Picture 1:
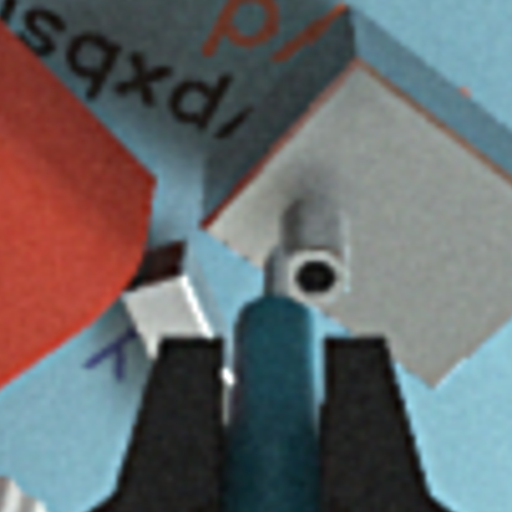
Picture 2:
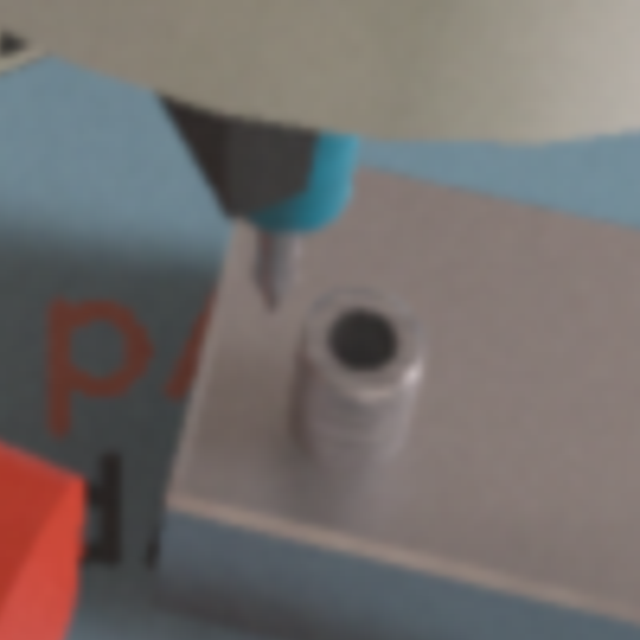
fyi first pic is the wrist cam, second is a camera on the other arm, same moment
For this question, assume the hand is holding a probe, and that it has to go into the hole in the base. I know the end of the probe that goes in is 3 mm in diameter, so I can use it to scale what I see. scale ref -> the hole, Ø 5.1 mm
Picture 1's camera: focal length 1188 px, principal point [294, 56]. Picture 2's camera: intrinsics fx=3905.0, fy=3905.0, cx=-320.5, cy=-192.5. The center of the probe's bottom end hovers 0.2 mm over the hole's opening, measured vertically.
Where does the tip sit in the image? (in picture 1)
[276, 245]
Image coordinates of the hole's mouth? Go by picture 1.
[315, 277]
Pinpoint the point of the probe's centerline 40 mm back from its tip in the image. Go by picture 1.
[272, 483]
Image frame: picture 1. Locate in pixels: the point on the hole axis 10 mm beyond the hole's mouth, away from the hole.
[317, 329]
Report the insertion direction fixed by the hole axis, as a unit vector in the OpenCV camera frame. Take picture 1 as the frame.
[-0.01, -0.41, 0.91]
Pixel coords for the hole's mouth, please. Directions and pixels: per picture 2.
[362, 340]
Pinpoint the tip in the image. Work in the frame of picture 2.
[271, 309]
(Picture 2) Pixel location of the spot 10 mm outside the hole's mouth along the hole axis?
[377, 270]
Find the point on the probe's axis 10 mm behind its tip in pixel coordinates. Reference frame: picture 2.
[279, 234]
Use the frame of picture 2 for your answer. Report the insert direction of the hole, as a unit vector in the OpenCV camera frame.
[0.04, 0.59, 0.81]
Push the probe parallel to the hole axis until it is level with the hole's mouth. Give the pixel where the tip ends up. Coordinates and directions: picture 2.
[270, 311]
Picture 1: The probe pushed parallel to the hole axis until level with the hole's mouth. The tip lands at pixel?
[276, 244]
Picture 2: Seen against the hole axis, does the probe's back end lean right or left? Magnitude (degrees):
Left, 2°
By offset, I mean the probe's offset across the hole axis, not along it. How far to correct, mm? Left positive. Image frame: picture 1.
-5 mm
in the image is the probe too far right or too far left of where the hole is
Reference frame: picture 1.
too far left
